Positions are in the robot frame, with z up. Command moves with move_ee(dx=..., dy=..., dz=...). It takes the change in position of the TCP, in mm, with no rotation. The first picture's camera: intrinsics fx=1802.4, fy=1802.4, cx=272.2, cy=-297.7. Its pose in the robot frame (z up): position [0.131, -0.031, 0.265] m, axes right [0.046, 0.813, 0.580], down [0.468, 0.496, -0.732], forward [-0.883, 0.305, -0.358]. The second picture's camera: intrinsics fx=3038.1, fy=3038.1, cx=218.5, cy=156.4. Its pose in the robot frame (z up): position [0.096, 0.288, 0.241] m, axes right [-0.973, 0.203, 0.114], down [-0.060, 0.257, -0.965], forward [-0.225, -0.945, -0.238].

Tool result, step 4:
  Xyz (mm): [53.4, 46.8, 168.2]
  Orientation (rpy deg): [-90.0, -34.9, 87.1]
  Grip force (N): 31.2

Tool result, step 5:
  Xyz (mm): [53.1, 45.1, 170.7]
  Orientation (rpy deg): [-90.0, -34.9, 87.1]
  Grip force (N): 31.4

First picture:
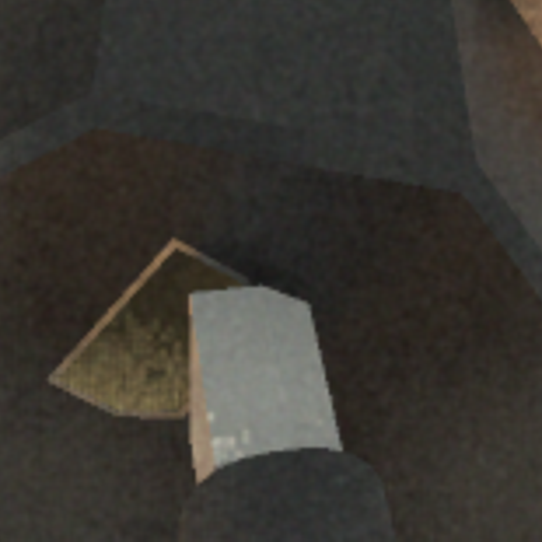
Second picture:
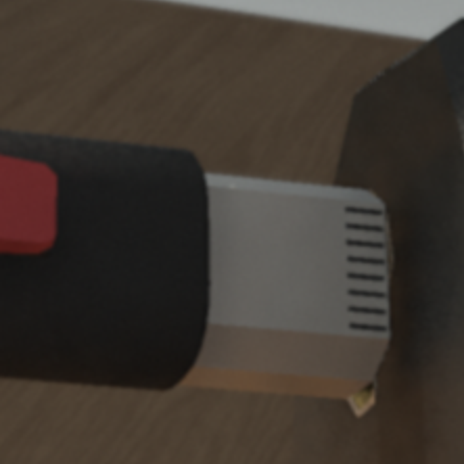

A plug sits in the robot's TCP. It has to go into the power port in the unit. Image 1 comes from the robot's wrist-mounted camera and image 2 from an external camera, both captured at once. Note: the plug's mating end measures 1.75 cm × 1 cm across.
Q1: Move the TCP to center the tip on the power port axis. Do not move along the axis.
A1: move_ee(dx=-0.3, dy=-5.8, dz=-3.8)
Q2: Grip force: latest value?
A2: 31.4 N
